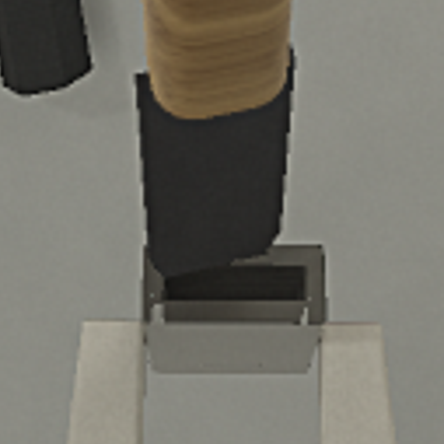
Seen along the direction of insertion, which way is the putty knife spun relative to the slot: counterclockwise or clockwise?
It's spun counterclockwise.
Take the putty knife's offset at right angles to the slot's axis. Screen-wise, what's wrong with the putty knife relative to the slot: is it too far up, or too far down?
It's too far up on the screen.
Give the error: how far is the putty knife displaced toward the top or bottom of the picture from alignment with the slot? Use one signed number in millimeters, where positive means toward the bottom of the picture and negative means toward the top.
-0.8 mm
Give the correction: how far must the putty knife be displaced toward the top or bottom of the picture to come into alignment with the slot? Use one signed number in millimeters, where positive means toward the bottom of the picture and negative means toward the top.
+0.8 mm
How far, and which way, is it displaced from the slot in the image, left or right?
3.0 mm left
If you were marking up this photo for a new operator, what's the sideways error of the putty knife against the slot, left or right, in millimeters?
Left, 3.0 mm
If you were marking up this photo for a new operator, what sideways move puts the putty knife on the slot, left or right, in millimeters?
Right, 3.0 mm
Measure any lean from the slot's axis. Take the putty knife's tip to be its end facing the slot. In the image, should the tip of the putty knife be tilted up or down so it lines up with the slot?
up
